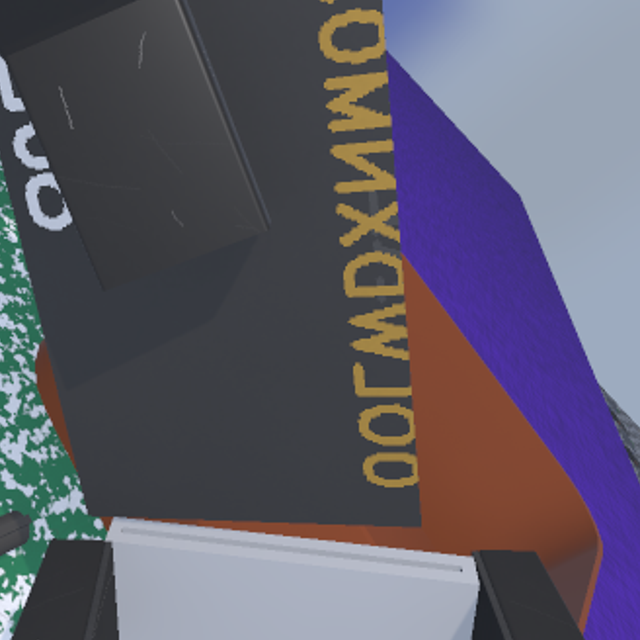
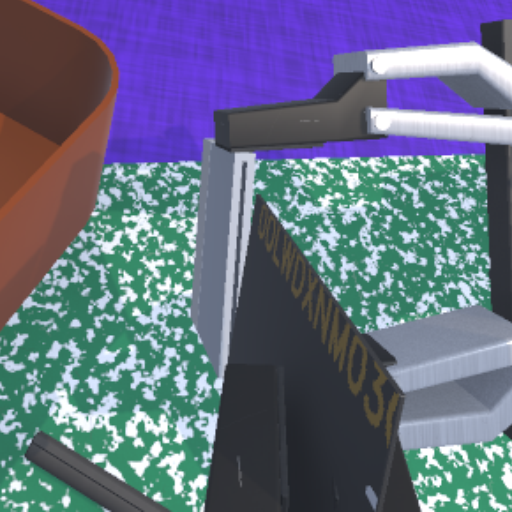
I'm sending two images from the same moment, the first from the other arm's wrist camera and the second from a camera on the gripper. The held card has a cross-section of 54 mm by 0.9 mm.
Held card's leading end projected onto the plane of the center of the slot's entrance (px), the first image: x=245, y=545
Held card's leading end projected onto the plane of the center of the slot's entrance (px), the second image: x=236, y=290
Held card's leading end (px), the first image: x=245, y=520
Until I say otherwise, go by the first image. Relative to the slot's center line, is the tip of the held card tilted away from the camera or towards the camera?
Towards
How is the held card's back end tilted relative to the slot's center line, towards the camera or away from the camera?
Away
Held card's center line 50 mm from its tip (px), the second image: x=291, y=418
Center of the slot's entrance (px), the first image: x=285, y=548
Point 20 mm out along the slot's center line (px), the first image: x=289, y=445
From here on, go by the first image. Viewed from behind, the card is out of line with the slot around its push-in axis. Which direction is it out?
Clockwise
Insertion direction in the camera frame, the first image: [0.01, 0.93, 0.36]
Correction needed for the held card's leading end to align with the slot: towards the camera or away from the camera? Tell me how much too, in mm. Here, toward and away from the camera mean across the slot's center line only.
Towards, 0.2 mm
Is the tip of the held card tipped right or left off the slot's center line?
Right
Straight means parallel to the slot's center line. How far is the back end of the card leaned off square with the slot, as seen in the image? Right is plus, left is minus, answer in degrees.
-8°
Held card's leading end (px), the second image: x=240, y=296
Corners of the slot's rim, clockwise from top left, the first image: x=129, y=527, x=454, y=565, x=455, y=571, x=127, y=533
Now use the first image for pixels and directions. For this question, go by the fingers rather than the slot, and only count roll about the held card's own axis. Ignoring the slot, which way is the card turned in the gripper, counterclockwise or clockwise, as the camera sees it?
It's turned clockwise in the gripper.
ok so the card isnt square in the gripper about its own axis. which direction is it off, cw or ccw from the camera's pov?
cw
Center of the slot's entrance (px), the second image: x=237, y=265
